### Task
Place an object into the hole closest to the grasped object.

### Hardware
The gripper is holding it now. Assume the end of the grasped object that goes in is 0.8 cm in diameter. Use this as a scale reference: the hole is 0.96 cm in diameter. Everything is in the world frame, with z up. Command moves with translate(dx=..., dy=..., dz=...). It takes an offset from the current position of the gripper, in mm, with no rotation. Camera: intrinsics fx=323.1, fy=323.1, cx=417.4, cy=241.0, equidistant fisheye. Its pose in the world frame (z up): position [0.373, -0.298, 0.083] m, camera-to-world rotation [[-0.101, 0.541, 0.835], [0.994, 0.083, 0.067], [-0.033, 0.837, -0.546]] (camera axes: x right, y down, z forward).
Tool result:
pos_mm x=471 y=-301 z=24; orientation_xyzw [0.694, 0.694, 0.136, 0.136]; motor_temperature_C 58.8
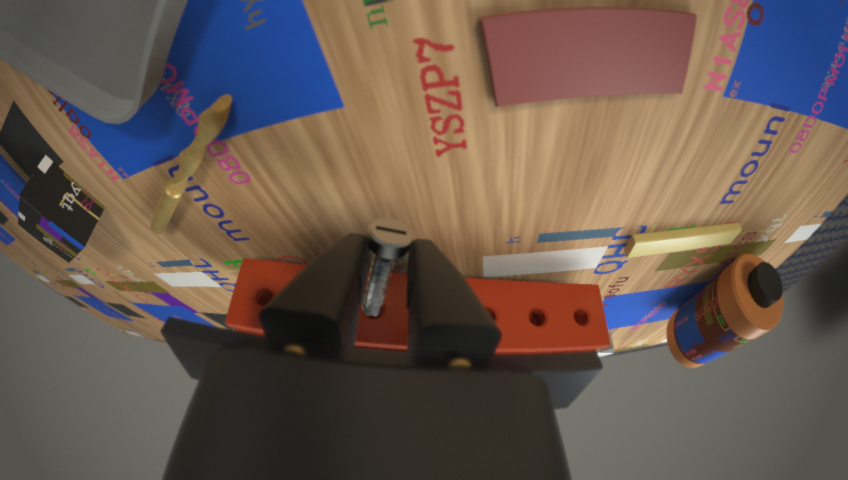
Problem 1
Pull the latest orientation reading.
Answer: [0.694, 0.694, 0.136, 0.136]

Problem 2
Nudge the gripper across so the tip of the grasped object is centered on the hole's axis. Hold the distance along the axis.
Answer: translate(dx=0, dy=0, dz=-6)
